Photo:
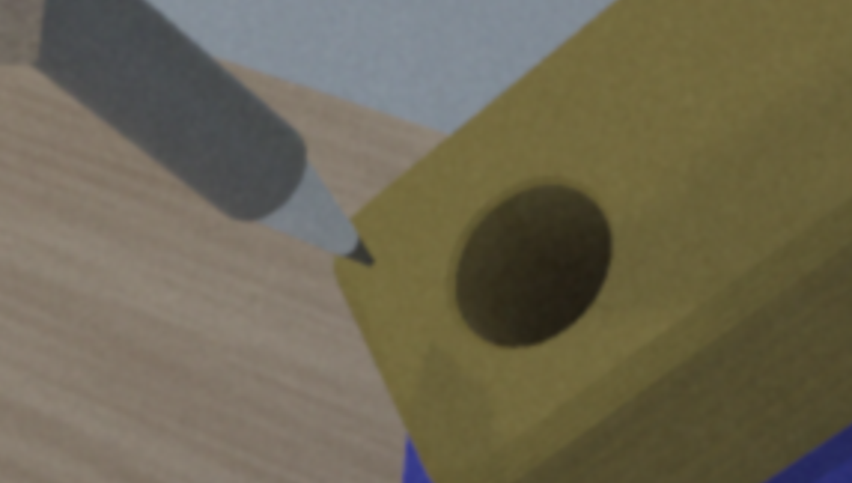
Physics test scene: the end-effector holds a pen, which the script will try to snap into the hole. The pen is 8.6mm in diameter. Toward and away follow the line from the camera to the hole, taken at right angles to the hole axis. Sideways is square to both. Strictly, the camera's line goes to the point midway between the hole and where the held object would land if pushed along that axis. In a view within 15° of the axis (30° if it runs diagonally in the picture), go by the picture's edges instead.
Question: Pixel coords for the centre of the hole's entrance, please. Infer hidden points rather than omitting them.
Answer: [527, 262]

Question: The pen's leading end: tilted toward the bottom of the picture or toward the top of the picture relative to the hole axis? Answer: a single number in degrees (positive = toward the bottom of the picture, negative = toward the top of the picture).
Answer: 4

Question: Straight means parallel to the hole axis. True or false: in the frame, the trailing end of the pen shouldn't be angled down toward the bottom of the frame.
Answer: False

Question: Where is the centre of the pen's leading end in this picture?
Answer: [370, 262]

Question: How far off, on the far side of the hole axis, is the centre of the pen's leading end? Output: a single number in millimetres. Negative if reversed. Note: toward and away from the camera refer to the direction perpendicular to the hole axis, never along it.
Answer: 5.5

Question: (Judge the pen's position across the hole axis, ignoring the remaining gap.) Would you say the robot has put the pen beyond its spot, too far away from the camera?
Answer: Yes

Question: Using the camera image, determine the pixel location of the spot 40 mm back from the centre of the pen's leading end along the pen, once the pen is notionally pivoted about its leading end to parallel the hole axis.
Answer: [39, 43]

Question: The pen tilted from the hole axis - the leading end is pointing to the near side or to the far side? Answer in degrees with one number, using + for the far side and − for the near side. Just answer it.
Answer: 5

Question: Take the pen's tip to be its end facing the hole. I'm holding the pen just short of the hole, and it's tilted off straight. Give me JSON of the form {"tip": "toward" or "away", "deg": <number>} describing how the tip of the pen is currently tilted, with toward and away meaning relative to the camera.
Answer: {"tip": "away", "deg": 5}

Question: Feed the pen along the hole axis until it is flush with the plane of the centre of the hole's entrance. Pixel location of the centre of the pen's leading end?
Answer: [434, 305]

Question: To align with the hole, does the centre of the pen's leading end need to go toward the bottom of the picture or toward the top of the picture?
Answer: up

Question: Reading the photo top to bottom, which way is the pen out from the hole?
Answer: Toward the bottom
